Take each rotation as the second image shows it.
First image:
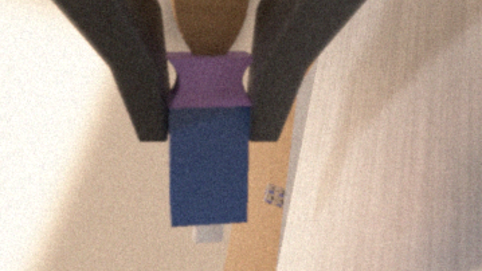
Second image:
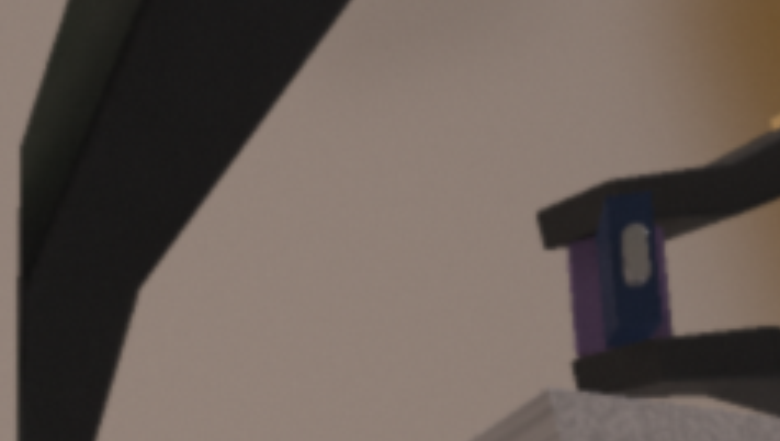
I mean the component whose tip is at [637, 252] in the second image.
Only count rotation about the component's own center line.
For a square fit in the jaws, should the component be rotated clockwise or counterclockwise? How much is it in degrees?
7.7° counterclockwise

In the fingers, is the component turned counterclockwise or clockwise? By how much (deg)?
7.7° clockwise
